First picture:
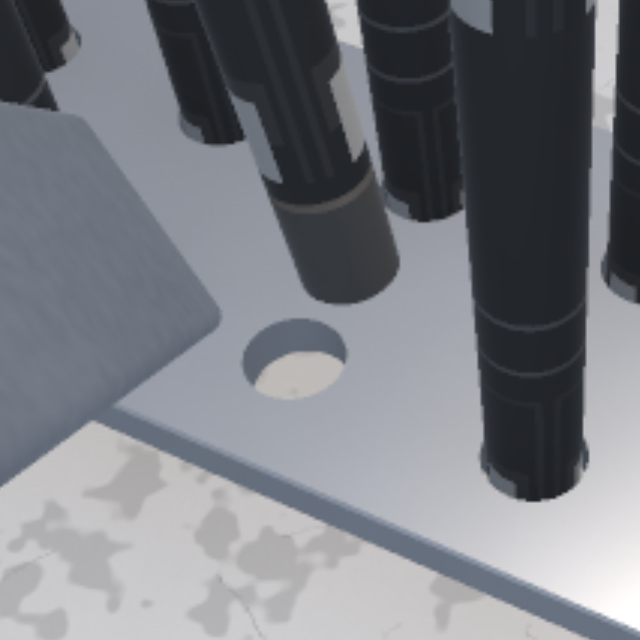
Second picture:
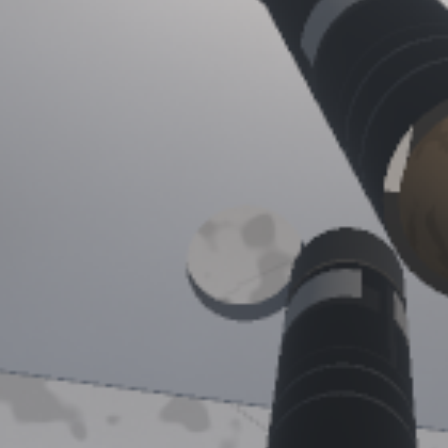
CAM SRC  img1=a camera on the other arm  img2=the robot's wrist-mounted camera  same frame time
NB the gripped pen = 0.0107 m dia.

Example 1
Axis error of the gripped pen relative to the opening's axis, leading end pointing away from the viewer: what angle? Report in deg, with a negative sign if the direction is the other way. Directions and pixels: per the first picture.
-5

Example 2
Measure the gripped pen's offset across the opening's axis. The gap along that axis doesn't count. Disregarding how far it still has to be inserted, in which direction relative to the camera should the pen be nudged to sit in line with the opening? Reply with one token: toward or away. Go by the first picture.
away

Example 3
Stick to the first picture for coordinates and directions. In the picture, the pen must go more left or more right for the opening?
More left

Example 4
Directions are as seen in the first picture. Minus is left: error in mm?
8 mm

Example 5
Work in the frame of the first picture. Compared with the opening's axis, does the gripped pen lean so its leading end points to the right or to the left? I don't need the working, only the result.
Right

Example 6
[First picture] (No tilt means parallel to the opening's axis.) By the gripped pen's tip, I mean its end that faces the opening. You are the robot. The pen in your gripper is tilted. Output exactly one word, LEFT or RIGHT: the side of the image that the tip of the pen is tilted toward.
RIGHT
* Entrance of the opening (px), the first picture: x=294, y=357
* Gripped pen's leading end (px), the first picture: x=352, y=275
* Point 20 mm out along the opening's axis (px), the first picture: x=259, y=233
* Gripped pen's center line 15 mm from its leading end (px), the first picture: x=314, y=161
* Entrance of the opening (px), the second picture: x=246, y=263
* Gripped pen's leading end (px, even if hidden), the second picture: x=347, y=280
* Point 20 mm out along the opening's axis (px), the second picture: x=261, y=322
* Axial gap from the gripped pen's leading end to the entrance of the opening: 1.4 cm
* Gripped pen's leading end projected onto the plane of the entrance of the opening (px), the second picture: x=330, y=241
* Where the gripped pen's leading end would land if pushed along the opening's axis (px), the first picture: x=369, y=360

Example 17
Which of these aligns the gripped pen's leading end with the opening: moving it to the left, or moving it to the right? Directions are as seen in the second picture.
Left

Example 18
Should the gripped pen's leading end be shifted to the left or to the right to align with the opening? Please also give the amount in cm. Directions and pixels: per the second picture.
0.9 cm left
